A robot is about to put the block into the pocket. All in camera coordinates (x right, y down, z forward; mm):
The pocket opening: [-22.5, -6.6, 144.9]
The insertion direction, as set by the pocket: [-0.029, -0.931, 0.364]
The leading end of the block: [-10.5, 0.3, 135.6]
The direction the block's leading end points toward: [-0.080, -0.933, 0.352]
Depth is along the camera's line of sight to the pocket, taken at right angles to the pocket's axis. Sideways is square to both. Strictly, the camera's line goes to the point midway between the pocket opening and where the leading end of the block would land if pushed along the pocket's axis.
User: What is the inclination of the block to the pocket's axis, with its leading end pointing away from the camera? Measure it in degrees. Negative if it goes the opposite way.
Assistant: -0.3
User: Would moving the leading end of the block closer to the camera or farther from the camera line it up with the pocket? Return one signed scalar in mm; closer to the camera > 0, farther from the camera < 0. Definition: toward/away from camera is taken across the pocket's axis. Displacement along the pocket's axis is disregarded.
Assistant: -7.4
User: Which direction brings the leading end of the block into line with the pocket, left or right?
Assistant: left
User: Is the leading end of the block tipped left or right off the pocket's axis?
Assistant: left
